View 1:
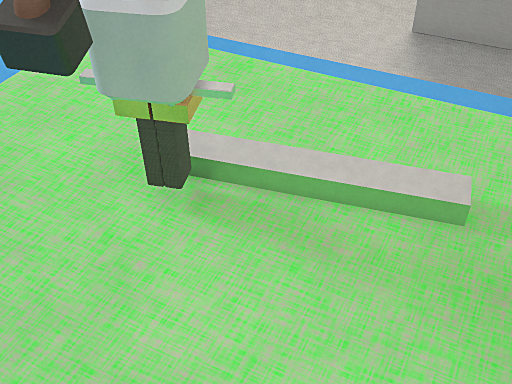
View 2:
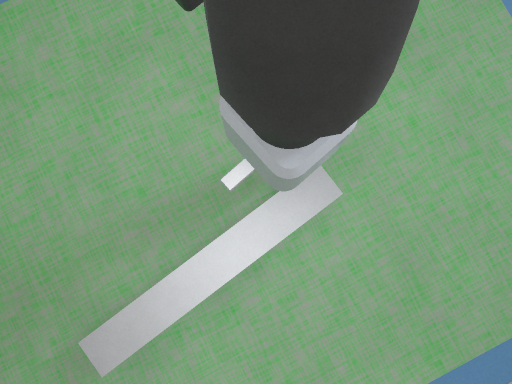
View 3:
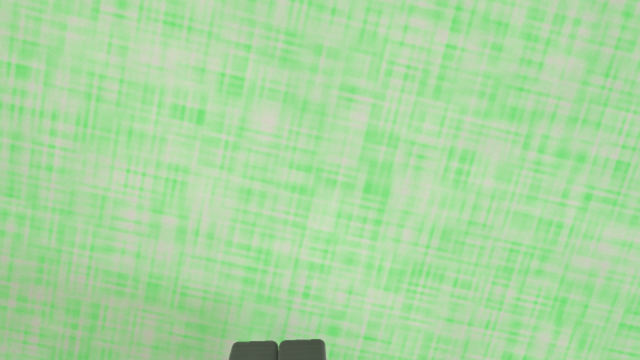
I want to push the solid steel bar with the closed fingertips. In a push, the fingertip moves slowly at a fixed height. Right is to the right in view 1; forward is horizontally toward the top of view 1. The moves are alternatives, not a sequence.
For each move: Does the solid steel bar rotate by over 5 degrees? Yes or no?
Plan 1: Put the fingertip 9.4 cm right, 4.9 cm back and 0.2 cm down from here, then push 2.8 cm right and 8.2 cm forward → Yes
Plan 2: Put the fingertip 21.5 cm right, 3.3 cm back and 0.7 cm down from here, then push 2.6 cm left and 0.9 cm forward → No
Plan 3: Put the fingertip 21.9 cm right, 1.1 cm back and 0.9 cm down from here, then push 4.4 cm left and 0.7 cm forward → No
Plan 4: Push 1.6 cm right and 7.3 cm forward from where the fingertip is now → Yes
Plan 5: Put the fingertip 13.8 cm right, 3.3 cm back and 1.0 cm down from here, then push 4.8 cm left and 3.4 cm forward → No
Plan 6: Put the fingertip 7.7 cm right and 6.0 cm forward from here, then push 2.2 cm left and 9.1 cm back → Yes
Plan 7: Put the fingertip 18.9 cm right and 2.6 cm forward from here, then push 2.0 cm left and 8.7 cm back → Yes
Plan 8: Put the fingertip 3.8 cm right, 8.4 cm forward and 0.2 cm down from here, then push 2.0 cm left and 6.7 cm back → Yes
